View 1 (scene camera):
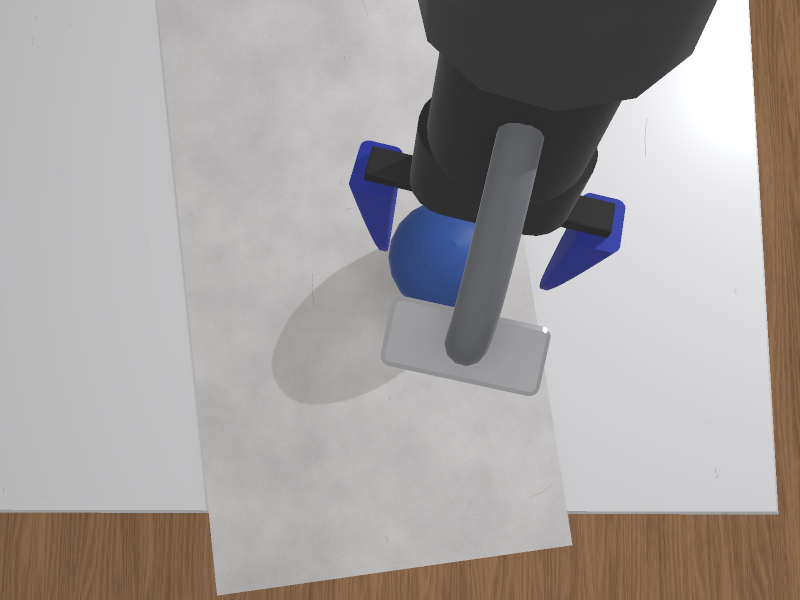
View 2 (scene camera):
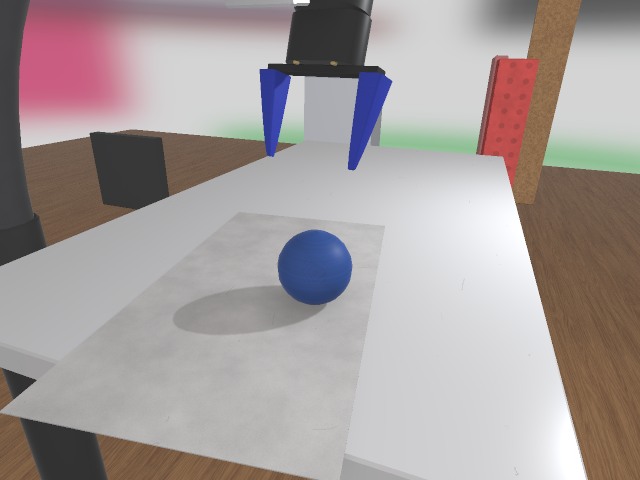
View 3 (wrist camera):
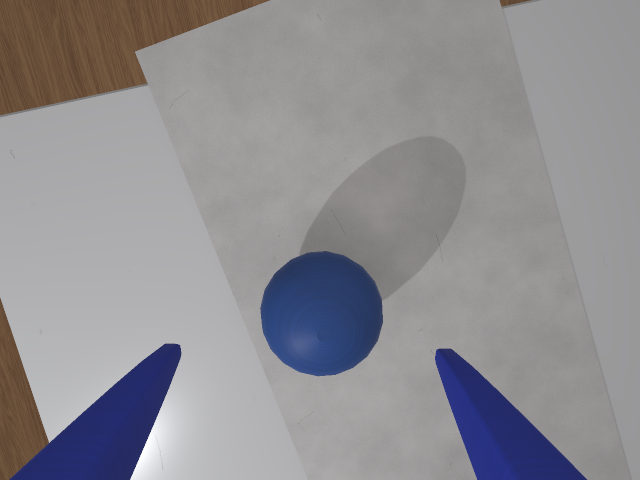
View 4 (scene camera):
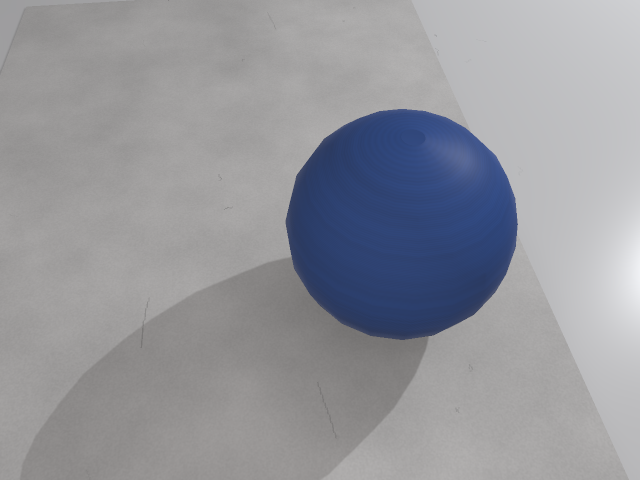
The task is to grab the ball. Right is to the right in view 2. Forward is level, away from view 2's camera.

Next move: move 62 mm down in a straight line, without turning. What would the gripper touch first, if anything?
Nothing
